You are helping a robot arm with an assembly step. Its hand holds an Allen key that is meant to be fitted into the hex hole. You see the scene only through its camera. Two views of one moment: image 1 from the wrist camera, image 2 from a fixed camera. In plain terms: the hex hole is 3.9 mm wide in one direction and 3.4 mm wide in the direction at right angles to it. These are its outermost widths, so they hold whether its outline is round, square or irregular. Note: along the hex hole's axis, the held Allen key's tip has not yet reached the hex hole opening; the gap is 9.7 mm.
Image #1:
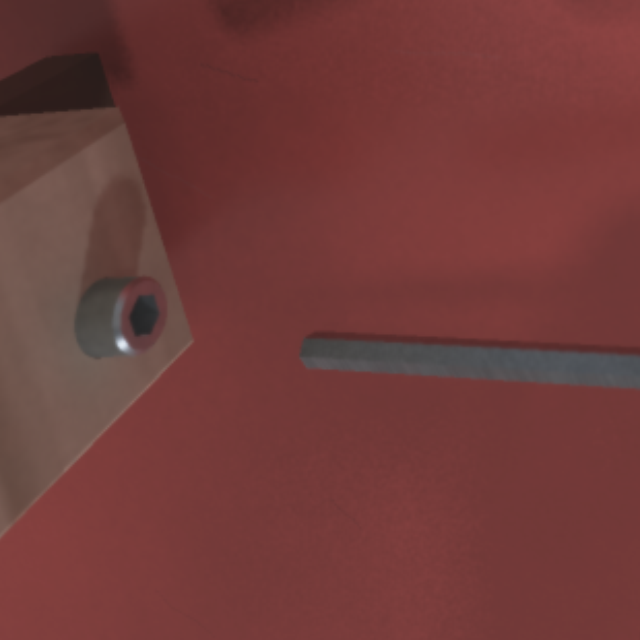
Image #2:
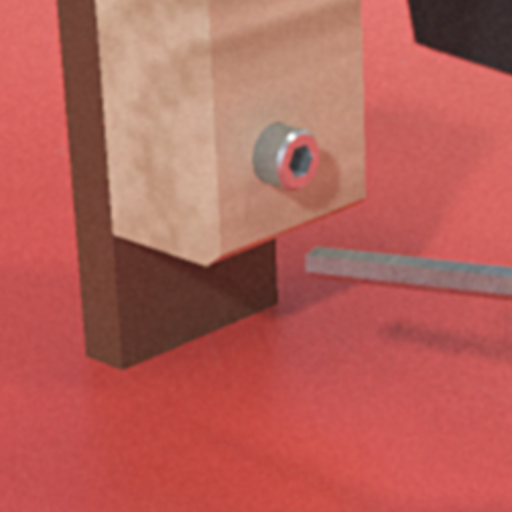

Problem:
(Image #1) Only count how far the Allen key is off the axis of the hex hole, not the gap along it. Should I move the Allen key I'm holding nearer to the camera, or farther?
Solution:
I should move it nearer.
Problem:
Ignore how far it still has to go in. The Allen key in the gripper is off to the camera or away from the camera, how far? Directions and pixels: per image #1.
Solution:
Away from the camera, 10.0 mm.
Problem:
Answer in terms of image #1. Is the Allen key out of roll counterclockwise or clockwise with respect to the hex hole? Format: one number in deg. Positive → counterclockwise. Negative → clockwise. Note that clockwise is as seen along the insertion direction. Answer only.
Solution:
17
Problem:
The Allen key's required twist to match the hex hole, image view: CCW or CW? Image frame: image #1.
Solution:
CW
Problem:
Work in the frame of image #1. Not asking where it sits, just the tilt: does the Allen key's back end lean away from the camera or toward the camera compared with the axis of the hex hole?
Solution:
toward
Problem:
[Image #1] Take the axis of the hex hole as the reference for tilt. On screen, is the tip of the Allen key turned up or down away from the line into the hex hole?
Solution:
up
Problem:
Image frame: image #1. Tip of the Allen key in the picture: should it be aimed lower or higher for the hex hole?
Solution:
lower
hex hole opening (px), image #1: (144, 315)
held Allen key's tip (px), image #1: (309, 349)
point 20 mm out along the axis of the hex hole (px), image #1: (360, 303)
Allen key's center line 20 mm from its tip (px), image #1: (498, 359)
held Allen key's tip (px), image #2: (314, 262)
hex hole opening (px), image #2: (300, 161)
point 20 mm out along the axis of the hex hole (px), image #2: (445, 203)
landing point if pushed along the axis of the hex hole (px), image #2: (246, 240)
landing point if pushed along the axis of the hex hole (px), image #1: (214, 353)
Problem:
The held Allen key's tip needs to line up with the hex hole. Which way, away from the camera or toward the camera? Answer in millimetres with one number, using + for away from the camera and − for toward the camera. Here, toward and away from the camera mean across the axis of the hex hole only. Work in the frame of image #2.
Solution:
4.7
